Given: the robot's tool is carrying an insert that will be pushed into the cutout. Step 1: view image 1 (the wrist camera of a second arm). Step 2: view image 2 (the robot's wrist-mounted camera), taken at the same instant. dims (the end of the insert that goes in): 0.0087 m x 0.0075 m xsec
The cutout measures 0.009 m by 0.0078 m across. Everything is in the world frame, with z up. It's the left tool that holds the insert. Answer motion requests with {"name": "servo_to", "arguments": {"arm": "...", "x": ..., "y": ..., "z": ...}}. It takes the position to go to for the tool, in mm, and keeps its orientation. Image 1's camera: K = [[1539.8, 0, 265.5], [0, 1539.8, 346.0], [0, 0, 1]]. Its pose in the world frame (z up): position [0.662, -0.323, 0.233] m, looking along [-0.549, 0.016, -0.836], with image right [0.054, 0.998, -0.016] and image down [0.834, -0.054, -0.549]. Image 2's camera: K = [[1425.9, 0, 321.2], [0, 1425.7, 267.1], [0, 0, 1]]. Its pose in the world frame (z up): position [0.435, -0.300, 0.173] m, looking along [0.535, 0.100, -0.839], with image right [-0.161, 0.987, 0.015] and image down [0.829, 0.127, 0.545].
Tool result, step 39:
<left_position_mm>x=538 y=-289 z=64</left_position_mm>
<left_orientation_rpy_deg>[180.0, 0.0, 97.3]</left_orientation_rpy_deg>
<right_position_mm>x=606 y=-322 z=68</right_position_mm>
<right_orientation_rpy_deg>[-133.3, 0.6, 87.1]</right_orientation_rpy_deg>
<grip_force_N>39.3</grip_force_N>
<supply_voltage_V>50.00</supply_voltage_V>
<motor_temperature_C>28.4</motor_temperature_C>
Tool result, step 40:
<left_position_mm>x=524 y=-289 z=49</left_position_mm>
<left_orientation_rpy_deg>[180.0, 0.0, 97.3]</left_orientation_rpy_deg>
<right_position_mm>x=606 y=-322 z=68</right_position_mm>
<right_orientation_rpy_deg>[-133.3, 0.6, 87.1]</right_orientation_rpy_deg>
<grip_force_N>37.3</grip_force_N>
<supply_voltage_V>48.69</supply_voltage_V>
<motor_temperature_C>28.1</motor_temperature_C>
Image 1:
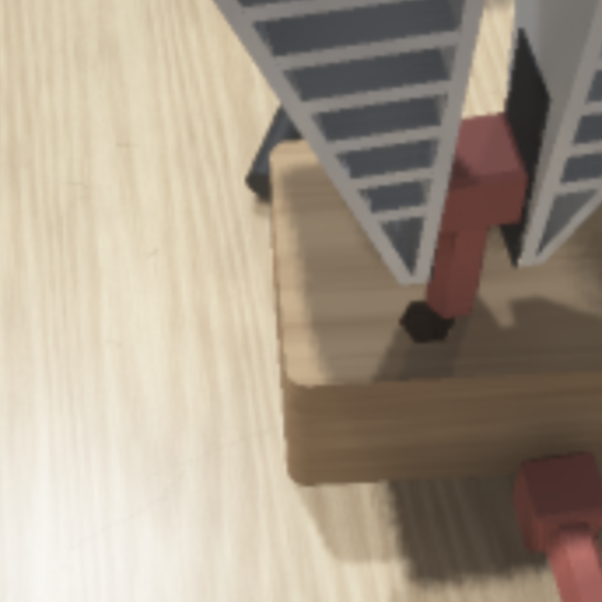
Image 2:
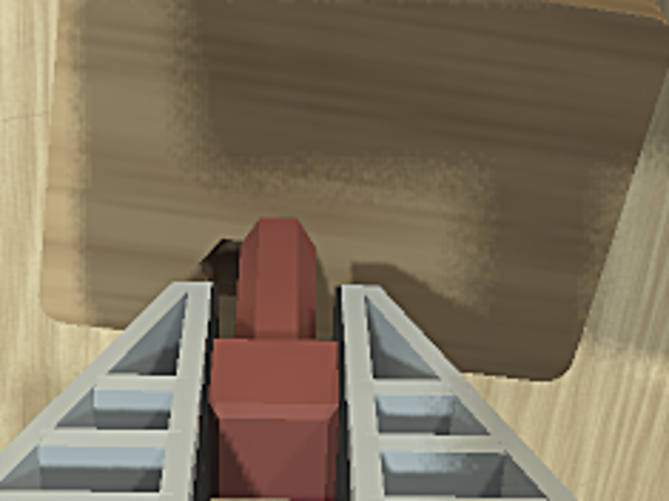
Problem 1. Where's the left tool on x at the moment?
524 mm
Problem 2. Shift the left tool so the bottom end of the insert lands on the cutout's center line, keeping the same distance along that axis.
{"name": "servo_to", "arguments": {"arm": "left", "x": 528, "y": -293, "z": 49}}
